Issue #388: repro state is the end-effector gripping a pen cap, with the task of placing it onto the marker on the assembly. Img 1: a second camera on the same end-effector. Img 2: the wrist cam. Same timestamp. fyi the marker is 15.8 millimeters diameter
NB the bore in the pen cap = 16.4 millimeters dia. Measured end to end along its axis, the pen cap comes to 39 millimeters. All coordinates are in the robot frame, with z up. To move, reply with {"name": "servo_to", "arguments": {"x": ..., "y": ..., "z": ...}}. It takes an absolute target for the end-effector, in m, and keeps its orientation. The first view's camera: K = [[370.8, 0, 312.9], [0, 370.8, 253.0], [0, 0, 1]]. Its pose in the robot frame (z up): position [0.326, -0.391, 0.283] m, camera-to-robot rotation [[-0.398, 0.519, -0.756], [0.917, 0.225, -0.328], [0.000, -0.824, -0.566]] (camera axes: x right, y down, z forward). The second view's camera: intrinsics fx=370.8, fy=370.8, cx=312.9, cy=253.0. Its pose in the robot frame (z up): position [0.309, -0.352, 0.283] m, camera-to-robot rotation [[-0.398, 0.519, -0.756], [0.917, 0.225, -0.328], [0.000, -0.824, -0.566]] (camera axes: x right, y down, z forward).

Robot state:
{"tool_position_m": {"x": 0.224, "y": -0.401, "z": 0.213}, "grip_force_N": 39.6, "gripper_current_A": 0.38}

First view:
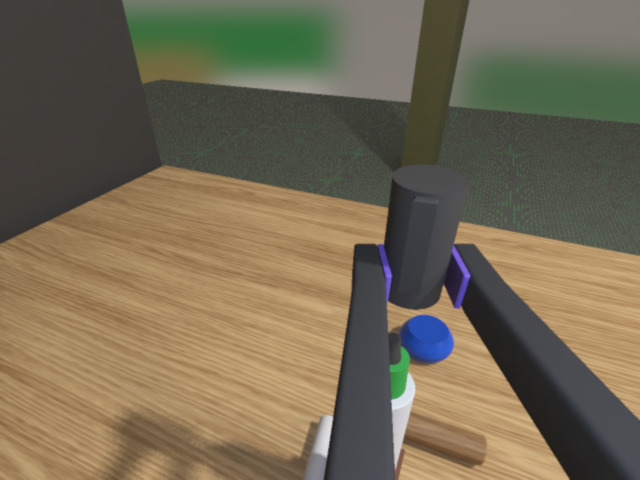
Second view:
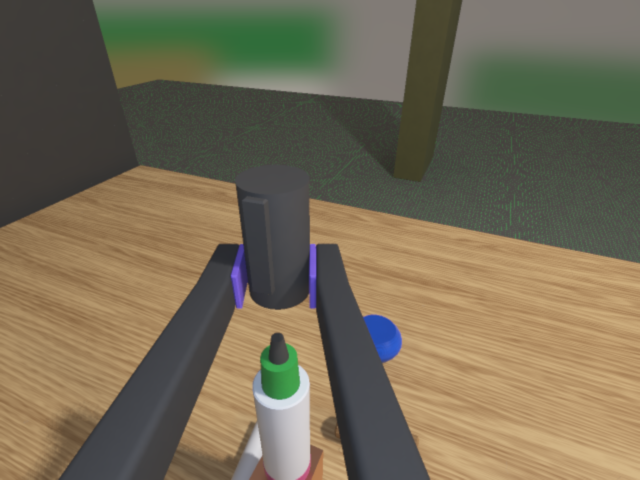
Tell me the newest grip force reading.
39.6 N

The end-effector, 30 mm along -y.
{"name": "servo_to", "arguments": {"x": 0.224, "y": -0.431, "z": 0.213}}

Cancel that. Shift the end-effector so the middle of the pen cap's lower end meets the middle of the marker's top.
{"name": "servo_to", "arguments": {"x": 0.225, "y": -0.403, "z": 0.190}}
